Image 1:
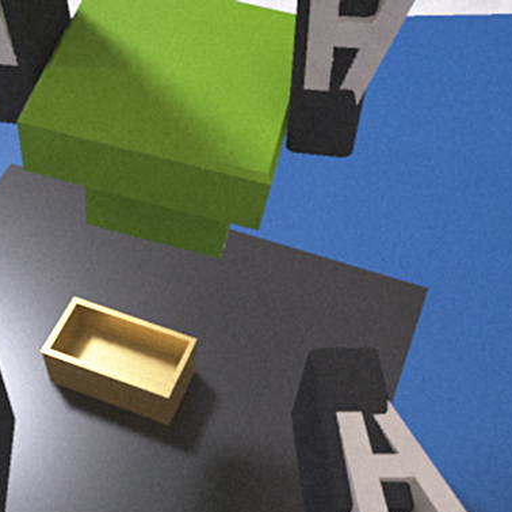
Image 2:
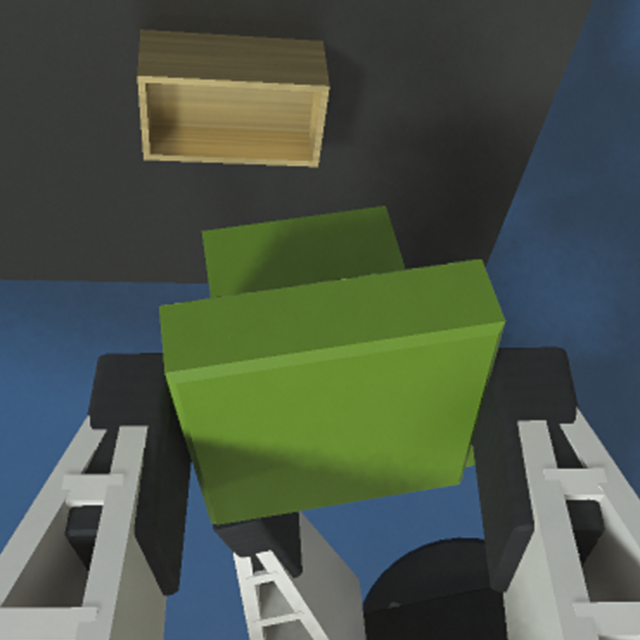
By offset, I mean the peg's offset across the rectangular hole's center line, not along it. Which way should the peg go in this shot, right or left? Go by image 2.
It should go left.
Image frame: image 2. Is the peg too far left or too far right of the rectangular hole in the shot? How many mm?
Right, 9.7 mm
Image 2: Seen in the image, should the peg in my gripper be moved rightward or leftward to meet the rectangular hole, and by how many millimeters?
Leftward, 9.7 mm
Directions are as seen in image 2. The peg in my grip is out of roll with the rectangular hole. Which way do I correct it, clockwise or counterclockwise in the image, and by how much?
Clockwise, by 8°.
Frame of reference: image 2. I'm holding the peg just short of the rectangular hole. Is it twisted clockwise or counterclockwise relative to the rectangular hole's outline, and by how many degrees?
Counterclockwise, 8 degrees.
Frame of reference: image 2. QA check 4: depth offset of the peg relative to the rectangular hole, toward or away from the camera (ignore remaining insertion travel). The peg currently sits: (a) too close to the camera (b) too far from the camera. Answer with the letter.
a
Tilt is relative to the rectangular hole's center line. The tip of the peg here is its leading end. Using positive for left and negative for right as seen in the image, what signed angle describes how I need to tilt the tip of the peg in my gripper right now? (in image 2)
-5°
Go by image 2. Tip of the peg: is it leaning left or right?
Left.
